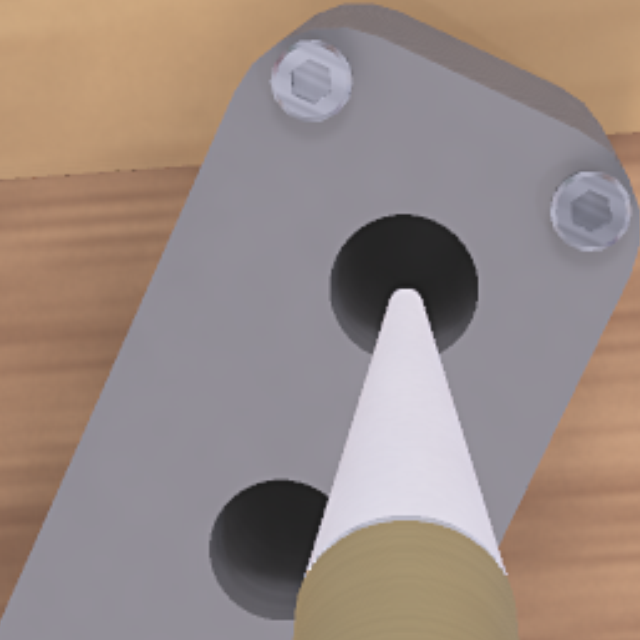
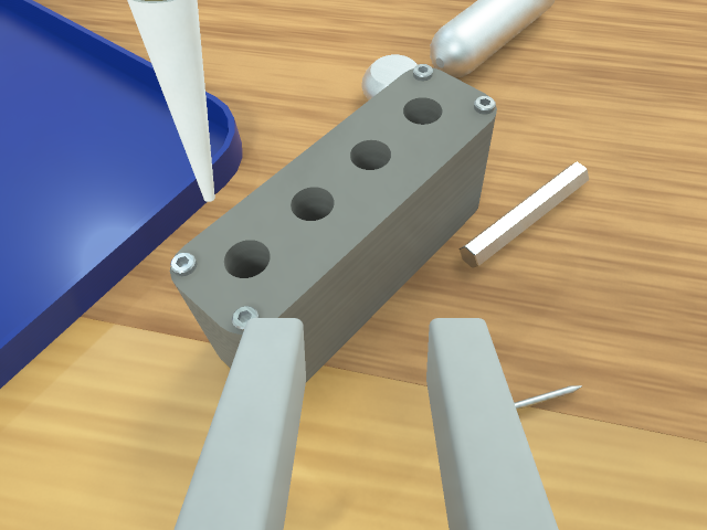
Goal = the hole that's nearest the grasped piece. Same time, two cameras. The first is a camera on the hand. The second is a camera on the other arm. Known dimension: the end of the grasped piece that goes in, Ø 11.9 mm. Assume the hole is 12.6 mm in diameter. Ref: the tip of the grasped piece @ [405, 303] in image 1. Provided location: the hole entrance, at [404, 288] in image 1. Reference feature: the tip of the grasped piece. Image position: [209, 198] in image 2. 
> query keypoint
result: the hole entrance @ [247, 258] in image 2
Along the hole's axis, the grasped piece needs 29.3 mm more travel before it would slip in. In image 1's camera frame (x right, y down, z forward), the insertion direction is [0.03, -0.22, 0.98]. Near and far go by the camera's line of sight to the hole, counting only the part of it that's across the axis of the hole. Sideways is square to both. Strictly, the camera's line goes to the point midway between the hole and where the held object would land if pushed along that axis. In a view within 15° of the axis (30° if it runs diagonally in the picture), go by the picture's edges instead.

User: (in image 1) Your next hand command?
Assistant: Tilt the grasped piece's rear end 13 degrees up in the image, pivoting on its tip. Move the grasped piece 1.0 mm left and 3.5 mm down in the image. Then slide it straight in.
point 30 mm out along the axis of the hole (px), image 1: [392, 353]
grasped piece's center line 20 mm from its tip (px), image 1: [405, 420]
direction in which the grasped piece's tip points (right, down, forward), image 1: [0.00, -0.43, 0.90]
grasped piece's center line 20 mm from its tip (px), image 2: [191, 120]
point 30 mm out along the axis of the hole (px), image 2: [219, 185]
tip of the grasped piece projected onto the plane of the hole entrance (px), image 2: [238, 268]
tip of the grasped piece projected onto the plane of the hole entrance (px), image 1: [415, 247]
